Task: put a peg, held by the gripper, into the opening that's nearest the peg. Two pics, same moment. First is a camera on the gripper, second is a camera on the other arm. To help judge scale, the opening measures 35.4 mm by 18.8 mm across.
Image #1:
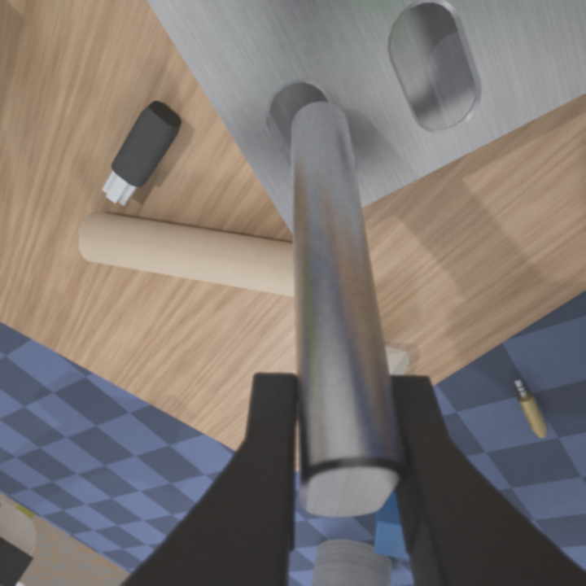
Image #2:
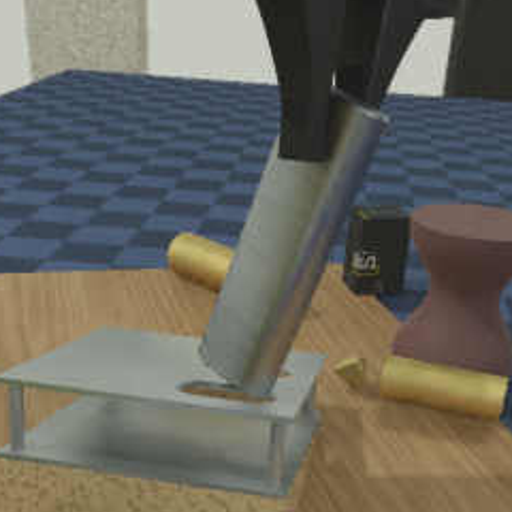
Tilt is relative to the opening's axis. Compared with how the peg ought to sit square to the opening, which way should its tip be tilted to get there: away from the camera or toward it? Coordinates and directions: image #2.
Toward it
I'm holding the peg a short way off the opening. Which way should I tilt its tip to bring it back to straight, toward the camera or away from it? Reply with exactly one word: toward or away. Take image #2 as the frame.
toward
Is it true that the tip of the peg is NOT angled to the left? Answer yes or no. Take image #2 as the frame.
no
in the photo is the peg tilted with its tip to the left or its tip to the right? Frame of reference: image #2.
left
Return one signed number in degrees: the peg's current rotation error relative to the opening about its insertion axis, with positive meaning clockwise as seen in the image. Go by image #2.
30
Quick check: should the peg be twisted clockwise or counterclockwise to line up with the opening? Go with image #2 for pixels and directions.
counterclockwise
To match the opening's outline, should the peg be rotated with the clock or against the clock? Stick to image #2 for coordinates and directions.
against
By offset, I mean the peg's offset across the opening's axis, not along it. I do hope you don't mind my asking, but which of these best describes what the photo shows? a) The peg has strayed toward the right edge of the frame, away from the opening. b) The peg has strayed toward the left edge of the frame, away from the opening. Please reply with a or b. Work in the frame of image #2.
a
